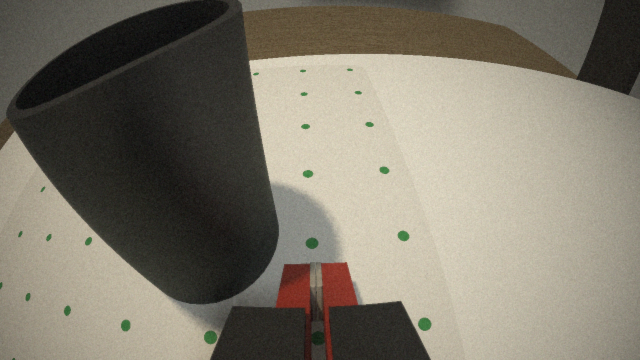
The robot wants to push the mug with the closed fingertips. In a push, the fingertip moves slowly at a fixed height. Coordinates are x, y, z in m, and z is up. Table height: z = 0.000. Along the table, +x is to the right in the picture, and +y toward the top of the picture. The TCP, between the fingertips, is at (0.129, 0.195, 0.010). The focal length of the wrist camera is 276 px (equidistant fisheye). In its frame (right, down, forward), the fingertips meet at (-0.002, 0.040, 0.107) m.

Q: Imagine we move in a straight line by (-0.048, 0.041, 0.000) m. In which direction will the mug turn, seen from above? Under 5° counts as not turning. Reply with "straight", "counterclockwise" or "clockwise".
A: counterclockwise
